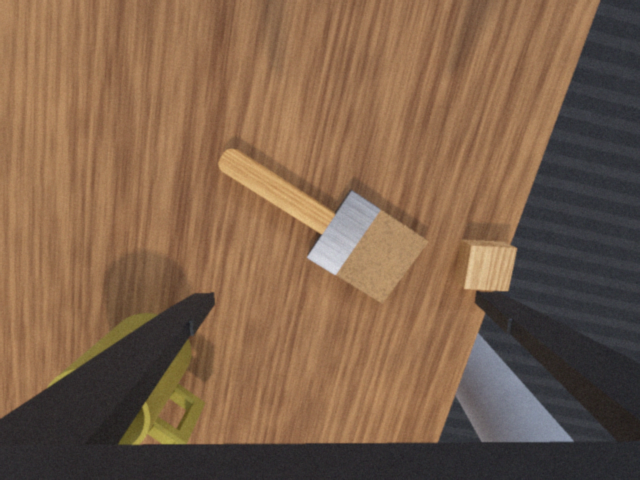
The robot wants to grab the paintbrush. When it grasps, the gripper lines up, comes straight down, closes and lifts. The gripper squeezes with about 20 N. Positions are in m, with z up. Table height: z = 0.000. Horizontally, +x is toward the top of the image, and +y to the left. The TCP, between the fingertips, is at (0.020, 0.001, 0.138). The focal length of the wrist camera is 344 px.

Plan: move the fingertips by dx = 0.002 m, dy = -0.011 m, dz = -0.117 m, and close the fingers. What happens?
The fingers miss it, and close on air.

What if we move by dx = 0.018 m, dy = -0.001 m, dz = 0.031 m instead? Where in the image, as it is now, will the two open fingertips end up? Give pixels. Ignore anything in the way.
(181, 286) and (529, 284)

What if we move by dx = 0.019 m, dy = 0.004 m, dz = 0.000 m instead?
(200, 252) and (469, 251)
